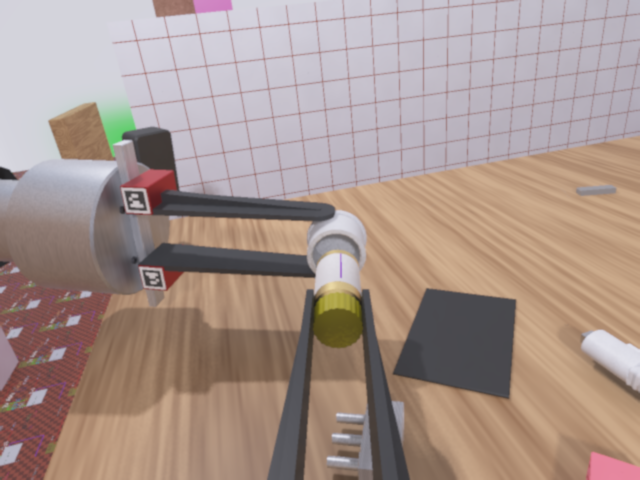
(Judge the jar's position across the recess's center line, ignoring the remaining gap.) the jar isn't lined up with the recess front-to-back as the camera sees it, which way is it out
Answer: back, away from the camera

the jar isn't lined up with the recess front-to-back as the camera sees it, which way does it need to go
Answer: forward, toward the camera

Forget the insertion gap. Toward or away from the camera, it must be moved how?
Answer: Toward the camera

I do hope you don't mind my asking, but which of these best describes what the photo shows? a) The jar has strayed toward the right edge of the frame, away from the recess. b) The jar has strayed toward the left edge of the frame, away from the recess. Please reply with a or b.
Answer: a

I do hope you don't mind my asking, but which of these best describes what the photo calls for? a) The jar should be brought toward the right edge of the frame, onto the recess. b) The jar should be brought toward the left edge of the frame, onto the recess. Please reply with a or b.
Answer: b

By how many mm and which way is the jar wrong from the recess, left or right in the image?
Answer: 0.8 mm right
